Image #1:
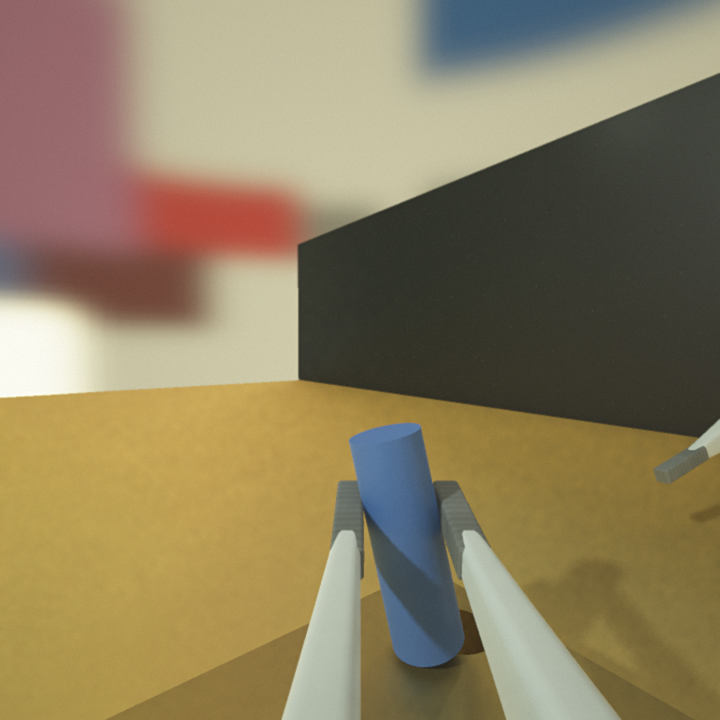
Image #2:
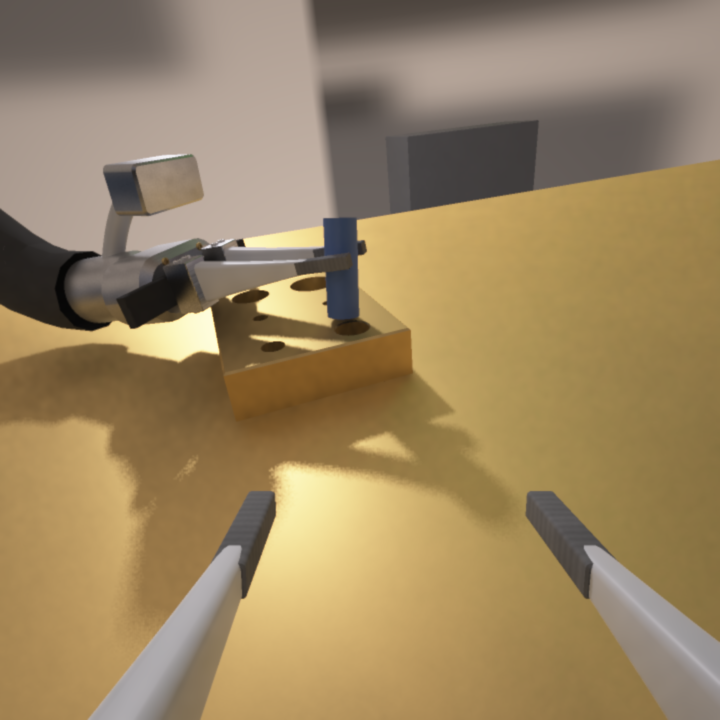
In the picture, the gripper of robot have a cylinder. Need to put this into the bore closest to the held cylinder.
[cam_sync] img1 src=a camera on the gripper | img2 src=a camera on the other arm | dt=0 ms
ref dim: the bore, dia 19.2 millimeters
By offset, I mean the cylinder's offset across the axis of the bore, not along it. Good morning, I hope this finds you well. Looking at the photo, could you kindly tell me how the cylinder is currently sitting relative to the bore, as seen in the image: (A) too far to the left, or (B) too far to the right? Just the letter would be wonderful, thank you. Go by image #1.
A
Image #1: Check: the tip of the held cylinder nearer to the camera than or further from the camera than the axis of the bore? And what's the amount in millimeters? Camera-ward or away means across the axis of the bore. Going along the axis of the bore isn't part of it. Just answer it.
nearer, 10.0 mm
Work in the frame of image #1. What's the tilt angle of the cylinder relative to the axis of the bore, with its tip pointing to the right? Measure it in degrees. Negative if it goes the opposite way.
12
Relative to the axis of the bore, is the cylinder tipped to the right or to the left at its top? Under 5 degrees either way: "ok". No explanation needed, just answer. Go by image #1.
left
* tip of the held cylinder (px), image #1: (427, 638)
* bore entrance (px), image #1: (456, 627)
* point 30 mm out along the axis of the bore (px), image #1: (457, 521)
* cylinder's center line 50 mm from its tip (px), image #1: (388, 450)
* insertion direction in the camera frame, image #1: [0.00, 1.00, 0.04]
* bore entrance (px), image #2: (352, 327)
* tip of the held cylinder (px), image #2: (343, 316)
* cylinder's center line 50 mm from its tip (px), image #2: (340, 226)
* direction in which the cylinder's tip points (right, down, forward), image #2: [0.02, 0.96, 0.29]
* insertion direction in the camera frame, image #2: [0.10, 0.88, 0.47]
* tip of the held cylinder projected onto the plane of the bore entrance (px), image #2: (343, 320)
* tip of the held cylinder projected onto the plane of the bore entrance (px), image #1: (427, 648)
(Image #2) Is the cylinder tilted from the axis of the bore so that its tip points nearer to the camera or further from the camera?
nearer
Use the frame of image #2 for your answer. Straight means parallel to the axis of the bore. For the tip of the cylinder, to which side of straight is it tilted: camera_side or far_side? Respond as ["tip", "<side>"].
["tip", "camera_side"]
